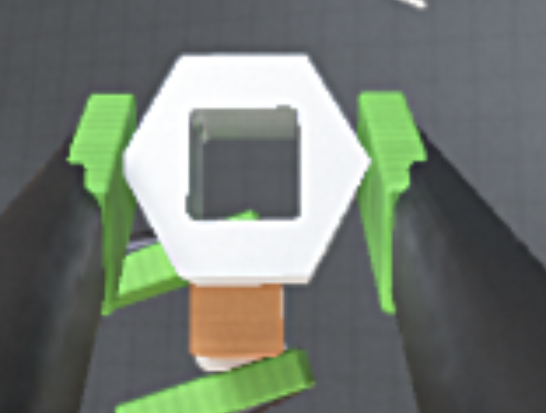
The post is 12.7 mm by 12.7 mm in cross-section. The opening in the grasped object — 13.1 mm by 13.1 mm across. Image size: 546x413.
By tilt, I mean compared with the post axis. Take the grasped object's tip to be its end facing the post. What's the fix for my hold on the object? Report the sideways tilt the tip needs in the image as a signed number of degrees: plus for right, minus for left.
-3°
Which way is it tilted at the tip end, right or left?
right
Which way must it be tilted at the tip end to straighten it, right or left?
left
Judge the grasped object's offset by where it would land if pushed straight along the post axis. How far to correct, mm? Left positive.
2.1 mm
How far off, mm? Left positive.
-2.1 mm
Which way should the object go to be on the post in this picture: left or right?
left
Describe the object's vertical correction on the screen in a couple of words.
Move it down
